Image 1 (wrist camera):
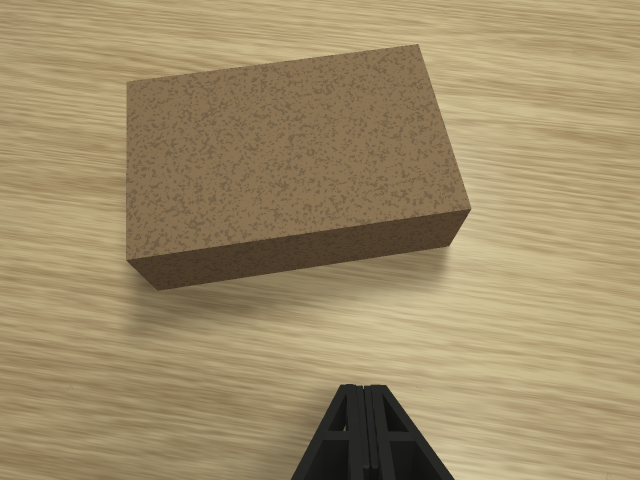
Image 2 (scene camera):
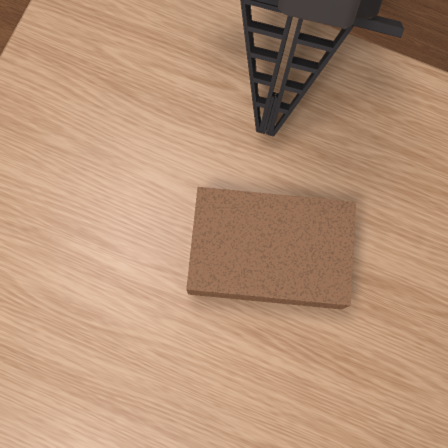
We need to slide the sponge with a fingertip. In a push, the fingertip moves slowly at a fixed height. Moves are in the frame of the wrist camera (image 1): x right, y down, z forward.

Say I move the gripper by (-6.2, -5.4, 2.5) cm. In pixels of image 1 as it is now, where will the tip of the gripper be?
(164, 208)

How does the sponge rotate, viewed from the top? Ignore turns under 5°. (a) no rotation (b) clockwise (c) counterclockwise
b

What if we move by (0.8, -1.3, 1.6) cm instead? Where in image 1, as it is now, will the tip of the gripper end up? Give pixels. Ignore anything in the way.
(385, 341)
